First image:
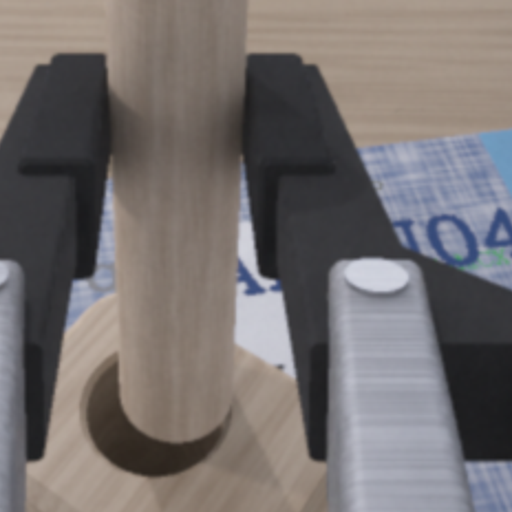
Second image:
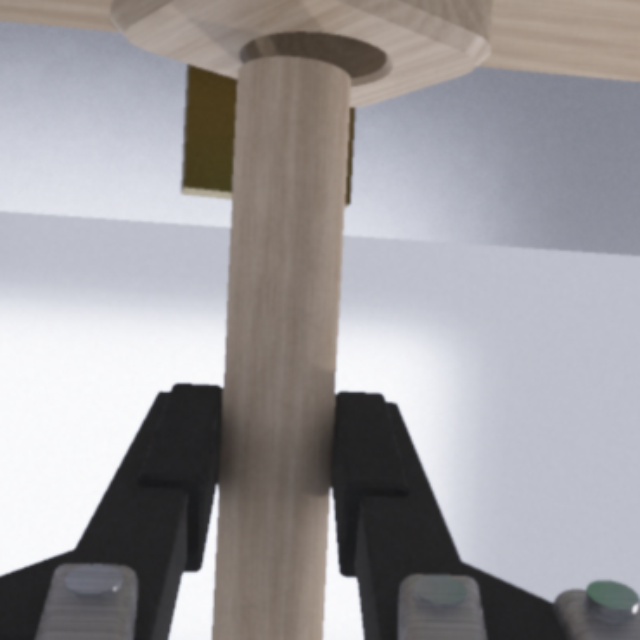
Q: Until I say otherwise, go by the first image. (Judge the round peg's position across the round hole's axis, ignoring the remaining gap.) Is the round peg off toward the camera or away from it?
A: away

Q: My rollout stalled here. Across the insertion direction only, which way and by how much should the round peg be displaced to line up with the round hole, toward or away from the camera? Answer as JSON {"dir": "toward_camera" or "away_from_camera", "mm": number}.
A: {"dir": "toward_camera", "mm": 1.2}

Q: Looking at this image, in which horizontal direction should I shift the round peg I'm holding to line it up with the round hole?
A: To the left.

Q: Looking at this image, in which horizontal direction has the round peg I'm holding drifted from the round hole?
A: To the right.

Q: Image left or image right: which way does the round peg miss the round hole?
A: Image right
